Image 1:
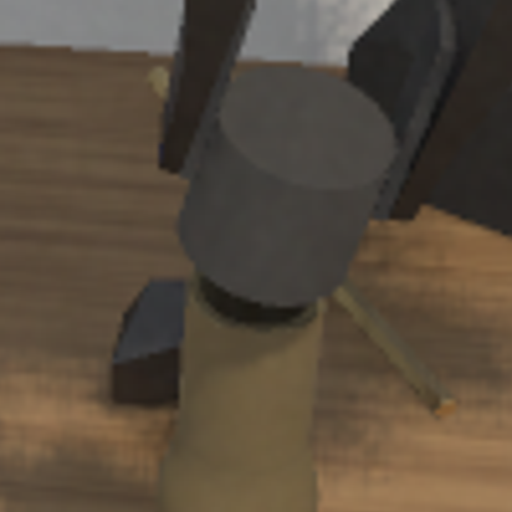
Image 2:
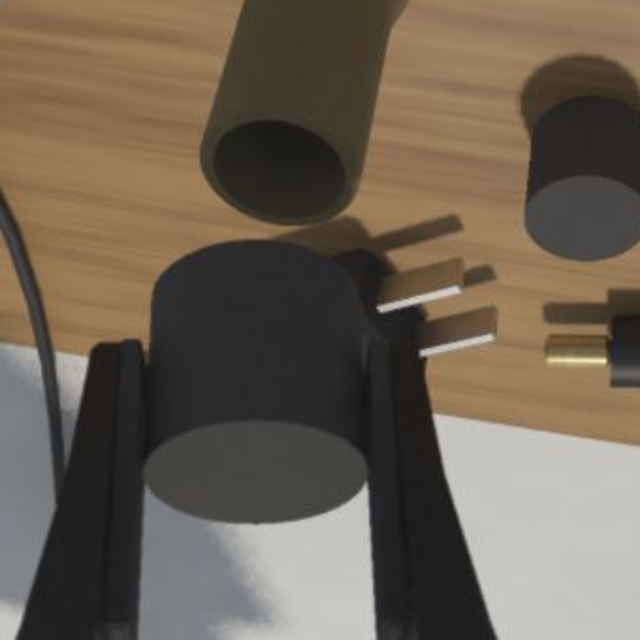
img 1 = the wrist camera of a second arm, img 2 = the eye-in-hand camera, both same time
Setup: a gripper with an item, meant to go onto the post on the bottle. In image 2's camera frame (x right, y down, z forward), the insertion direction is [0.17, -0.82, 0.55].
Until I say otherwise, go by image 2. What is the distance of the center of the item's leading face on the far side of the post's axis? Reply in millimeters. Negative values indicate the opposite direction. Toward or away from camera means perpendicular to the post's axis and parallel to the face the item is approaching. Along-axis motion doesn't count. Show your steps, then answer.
Image 2: leading end at (255, 301), post at (279, 171)
Image 1: leading end at (261, 244), post at (256, 288)
Let g be the gap along the axis, d the offset away from image 2's camera, and s the offset to the right in image 2
s ≈ 0.6 mm
In image 2 it looks 10.6 mm out along the axis: 0.72 g + 0.69 d = 10.6
In image 1 it looks 4.3 mm out along the axis: 0.76 g - 0.65 d - 0.06 s = 4.3
Solving: g = 10.0 mm, d = 5.0 mm
Answer: 5.0
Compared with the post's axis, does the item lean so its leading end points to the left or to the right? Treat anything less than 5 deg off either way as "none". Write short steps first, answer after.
Leading end at (255, 301)
10 mm back along its center line: (256, 406)
If it were straight, that would be at (231, 400)
The difference has a component of 25.4 px to the right
At about 12.92 px/mm, that's 25.4 / 12.92 = 2.0 mm
Its back end leans asin(2.0 / 10) = 12° that way, so its leading end points to the left
Answer: left
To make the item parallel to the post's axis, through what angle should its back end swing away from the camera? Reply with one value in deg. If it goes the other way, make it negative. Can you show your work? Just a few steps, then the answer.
If it were straight, the item would be seen about 52° from end-on
It's seen about 55° from end-on
Its back end leans 55 - 52 = 3° further from the camera, so its leading end points nearer to the camera
Answer: -3
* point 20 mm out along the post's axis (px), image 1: (270, 133)
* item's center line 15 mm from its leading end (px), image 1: (303, 134)
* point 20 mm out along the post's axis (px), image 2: (231, 363)
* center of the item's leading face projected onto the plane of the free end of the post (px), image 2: (277, 212)
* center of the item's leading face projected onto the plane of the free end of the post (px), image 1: (254, 320)
